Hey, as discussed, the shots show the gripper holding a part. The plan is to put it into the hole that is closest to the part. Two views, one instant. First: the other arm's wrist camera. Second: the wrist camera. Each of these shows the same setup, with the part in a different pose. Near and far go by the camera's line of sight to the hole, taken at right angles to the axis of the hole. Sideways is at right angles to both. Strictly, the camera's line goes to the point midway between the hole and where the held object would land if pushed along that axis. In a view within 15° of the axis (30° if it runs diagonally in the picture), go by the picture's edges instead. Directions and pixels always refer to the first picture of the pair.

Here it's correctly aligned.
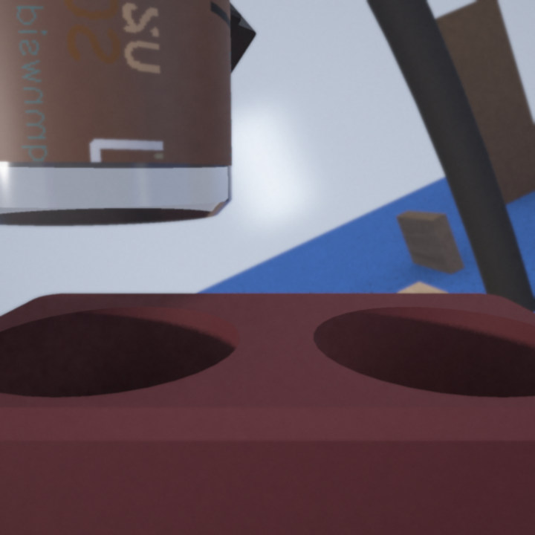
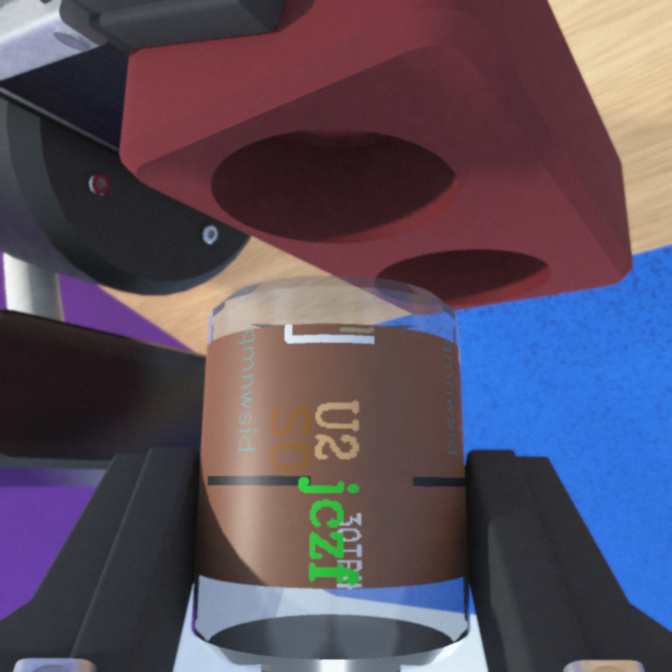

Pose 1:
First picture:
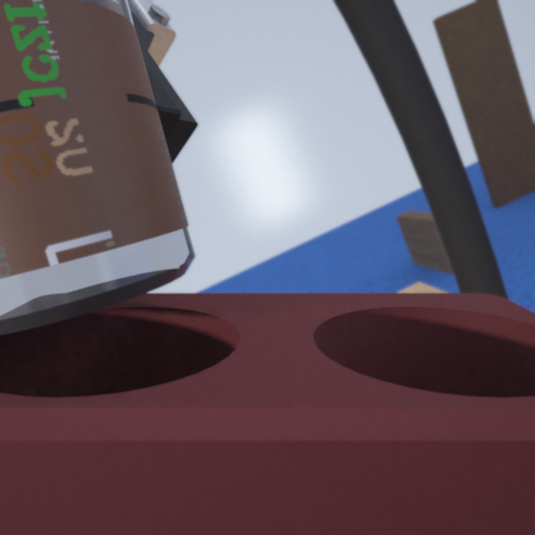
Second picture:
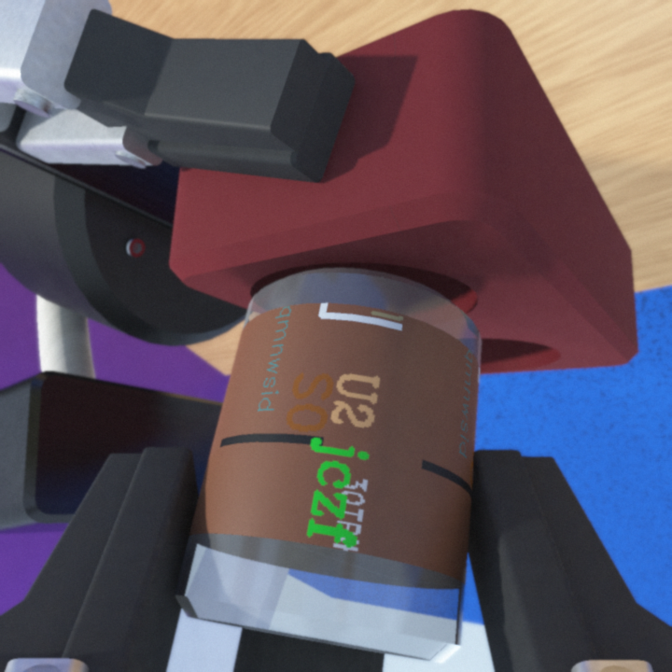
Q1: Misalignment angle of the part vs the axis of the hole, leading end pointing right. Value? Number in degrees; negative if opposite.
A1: 12
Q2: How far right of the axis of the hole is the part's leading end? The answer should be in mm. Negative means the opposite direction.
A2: -3.3
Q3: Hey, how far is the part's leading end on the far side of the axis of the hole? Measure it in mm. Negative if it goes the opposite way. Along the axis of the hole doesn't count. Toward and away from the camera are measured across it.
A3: 4.8

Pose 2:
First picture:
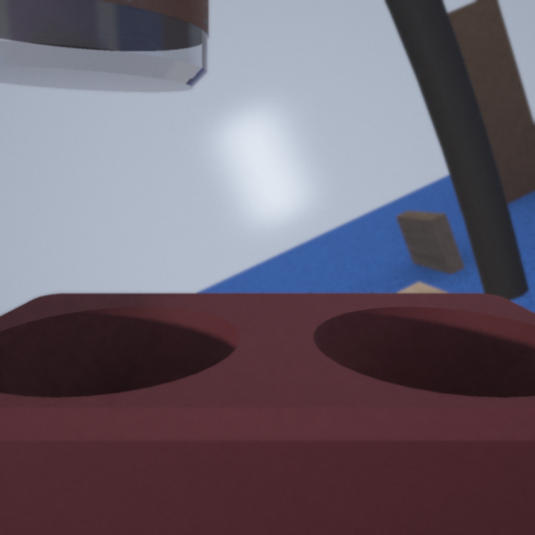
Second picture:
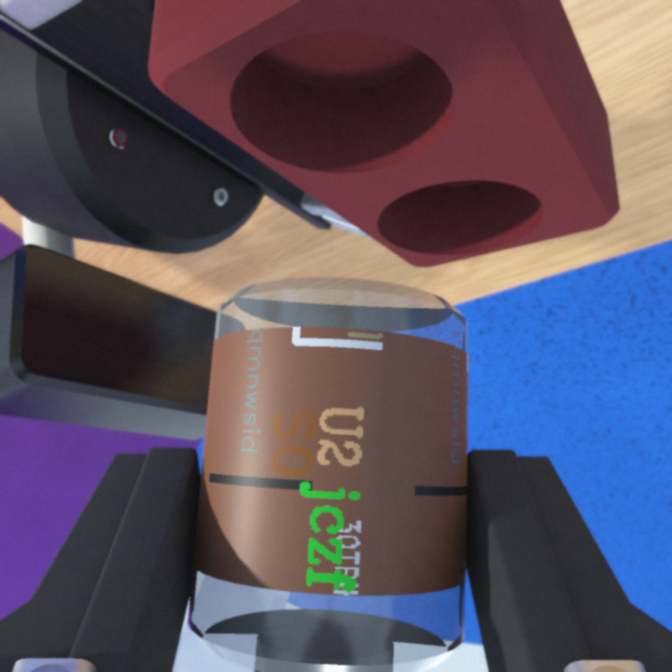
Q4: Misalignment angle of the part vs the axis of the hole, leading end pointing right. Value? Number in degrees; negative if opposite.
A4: 0
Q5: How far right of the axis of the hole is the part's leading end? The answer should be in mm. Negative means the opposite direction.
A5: -2.3
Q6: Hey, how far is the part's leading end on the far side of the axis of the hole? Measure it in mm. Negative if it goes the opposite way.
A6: 3.5

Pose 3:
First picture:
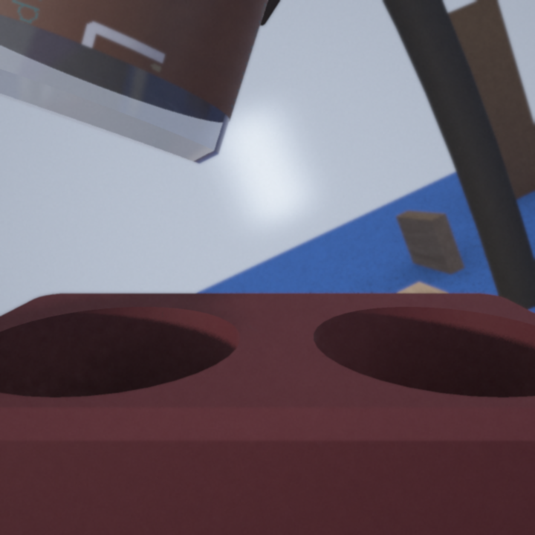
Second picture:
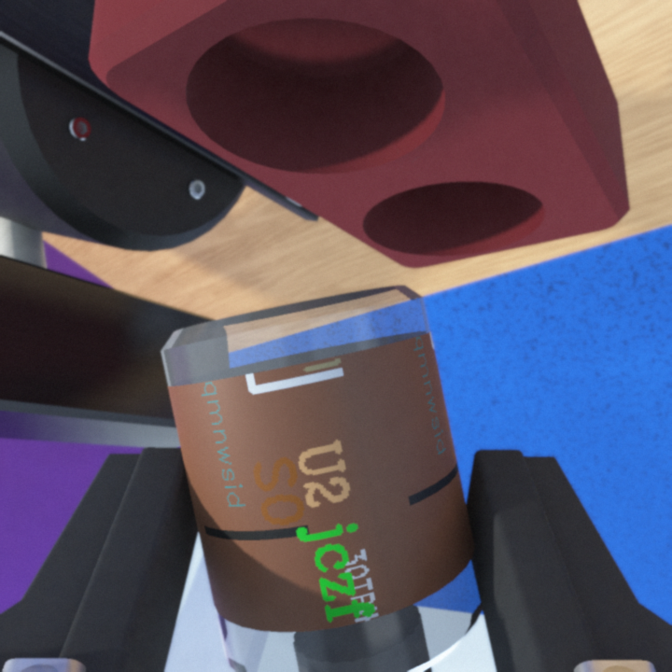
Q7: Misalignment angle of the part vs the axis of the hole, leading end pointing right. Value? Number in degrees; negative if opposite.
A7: -18
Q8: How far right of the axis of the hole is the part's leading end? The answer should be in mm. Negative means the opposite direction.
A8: -2.0
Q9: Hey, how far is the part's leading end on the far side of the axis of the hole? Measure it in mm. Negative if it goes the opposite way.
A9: -2.2

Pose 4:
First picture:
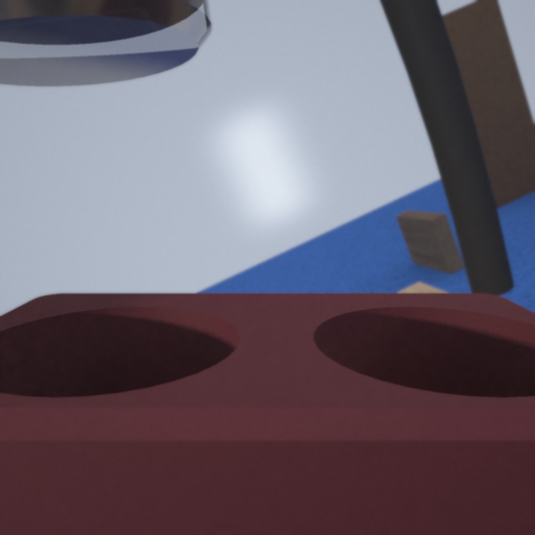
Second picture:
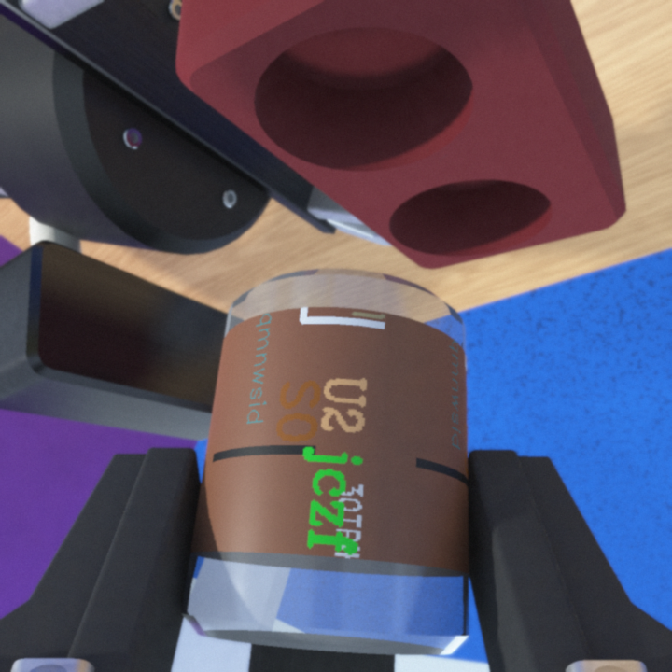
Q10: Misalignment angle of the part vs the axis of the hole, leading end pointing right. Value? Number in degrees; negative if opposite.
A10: 7
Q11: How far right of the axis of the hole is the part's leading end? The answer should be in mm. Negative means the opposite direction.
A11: -2.3
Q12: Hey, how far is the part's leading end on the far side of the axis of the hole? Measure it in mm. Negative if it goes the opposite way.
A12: -1.5

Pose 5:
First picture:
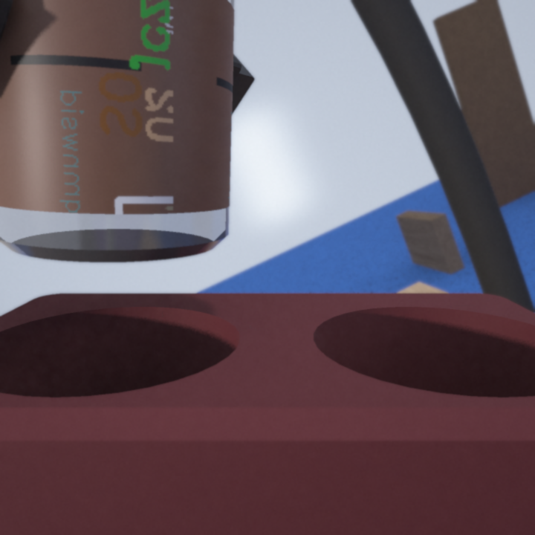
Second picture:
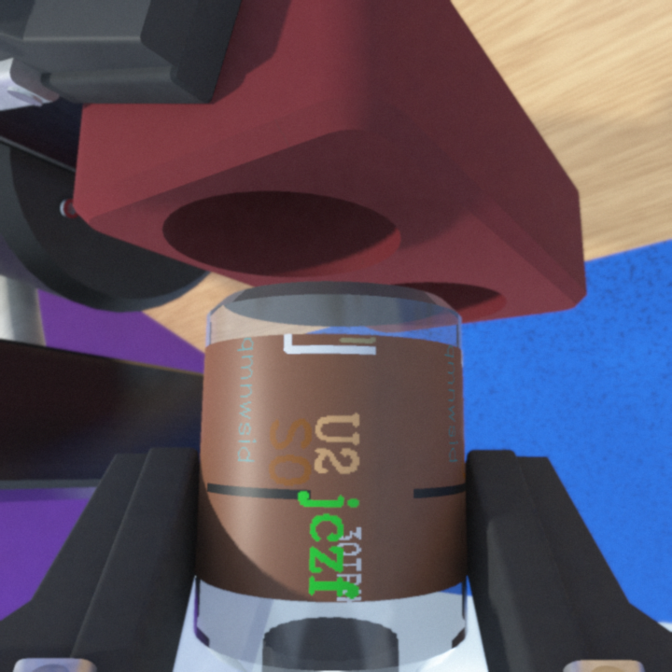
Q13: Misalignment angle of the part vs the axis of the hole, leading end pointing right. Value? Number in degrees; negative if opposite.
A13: -2
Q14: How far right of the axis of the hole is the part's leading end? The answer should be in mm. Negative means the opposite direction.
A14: 1.9
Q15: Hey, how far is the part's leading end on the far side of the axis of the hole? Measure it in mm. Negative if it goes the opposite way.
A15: 10.7
